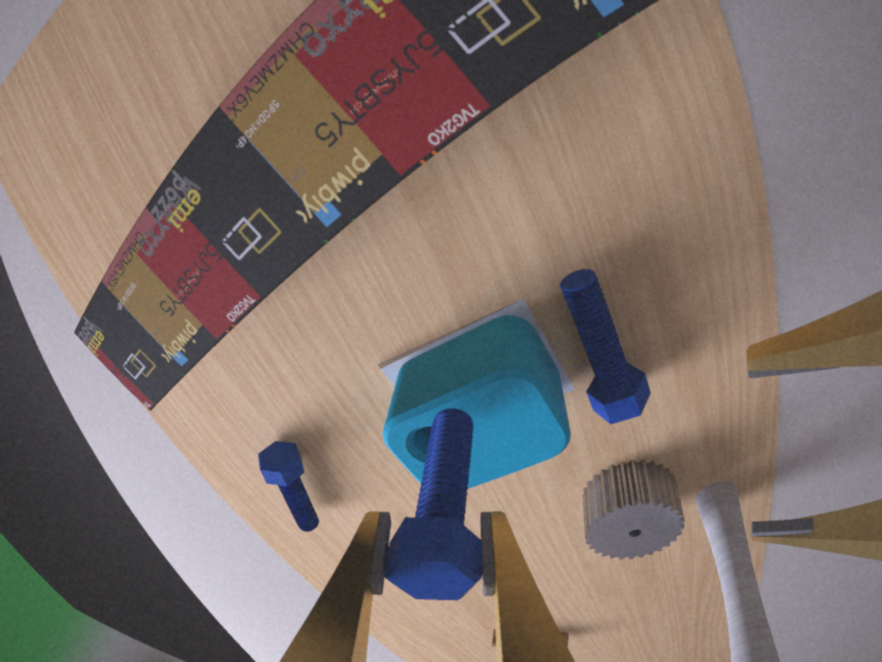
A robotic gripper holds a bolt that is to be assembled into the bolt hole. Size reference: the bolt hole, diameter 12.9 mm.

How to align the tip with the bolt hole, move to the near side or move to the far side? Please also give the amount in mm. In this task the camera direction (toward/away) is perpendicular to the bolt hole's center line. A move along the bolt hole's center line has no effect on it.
13.8 mm to the far side
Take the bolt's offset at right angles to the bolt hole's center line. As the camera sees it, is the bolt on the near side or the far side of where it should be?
the near side
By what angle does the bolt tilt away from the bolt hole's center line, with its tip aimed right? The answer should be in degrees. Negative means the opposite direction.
1
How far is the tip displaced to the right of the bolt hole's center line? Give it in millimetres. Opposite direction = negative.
5.5
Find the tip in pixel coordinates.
[453, 422]
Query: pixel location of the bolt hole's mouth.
[432, 445]
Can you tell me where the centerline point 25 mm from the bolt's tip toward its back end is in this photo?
[444, 487]
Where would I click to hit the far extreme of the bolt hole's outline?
[430, 459]
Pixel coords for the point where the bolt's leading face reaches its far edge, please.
[451, 437]
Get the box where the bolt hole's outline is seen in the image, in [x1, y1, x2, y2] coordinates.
[411, 430, 452, 459]
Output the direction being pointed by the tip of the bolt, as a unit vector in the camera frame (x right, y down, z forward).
[0.11, -0.50, 0.86]
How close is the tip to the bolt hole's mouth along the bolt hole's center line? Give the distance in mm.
3.9 mm
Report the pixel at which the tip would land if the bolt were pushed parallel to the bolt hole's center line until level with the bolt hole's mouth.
[454, 414]
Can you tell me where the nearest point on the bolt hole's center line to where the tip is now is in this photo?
[430, 454]
